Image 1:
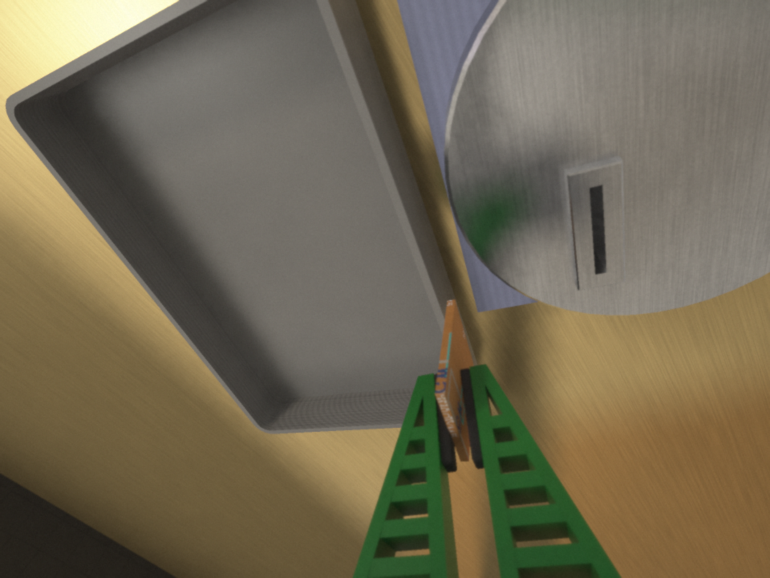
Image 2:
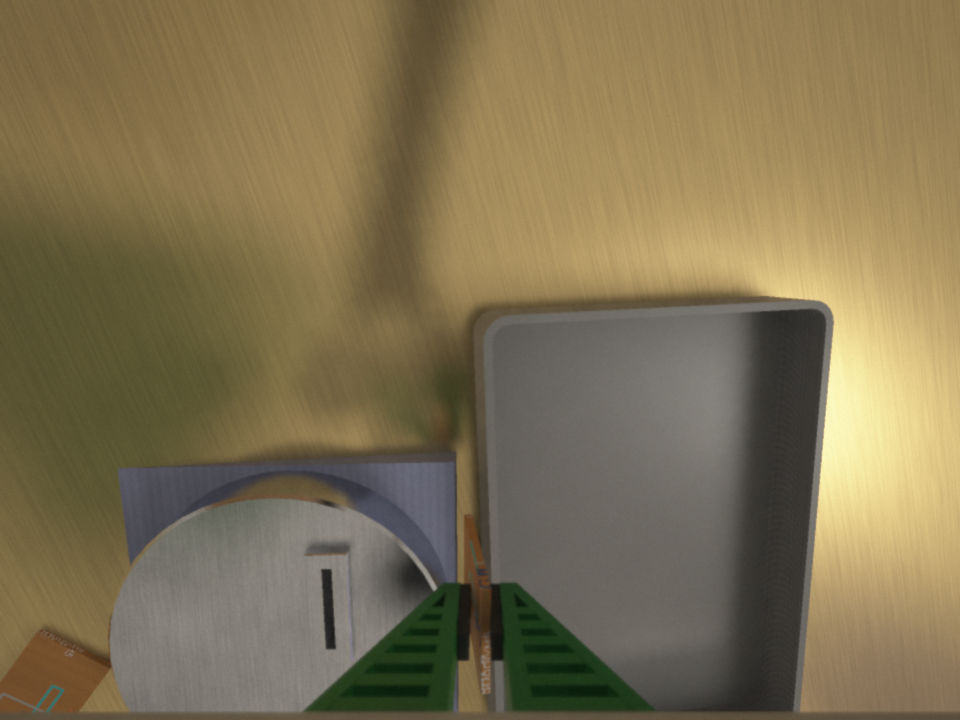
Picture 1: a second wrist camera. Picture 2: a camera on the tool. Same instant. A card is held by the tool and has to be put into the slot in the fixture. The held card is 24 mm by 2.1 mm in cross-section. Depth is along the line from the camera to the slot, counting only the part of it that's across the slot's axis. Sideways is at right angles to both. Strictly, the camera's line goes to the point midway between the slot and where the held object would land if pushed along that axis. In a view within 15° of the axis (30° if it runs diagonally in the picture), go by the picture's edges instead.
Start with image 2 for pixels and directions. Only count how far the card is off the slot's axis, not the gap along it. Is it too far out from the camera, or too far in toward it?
Too far in toward the camera, 26 mm.
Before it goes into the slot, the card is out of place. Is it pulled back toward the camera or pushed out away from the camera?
Pulled back
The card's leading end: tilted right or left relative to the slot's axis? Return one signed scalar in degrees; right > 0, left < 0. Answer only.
-5
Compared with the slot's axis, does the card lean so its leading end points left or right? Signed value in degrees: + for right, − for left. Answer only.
-5
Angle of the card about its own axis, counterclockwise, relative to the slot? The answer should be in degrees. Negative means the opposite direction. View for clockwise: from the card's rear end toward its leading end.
0
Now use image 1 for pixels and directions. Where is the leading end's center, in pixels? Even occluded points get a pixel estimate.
[461, 333]
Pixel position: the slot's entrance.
[598, 232]
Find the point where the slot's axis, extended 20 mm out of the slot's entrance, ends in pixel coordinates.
[626, 278]
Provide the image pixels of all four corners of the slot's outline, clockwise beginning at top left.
[589, 187], [602, 184], [606, 272], [595, 274]
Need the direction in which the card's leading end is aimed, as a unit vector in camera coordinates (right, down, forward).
[0.20, -0.59, 0.78]
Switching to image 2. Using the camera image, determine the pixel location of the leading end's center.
[467, 556]
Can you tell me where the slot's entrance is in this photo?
[328, 609]
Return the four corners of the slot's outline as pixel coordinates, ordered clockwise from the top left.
[321, 569], [331, 568], [336, 649], [325, 649]
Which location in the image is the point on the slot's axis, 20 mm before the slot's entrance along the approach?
[309, 663]
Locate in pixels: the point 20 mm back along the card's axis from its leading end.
[478, 605]
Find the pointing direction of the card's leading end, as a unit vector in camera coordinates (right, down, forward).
[-0.13, -0.18, 0.97]
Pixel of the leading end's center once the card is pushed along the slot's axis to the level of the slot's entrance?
[467, 543]
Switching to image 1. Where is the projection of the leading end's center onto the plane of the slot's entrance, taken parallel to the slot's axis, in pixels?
[460, 318]
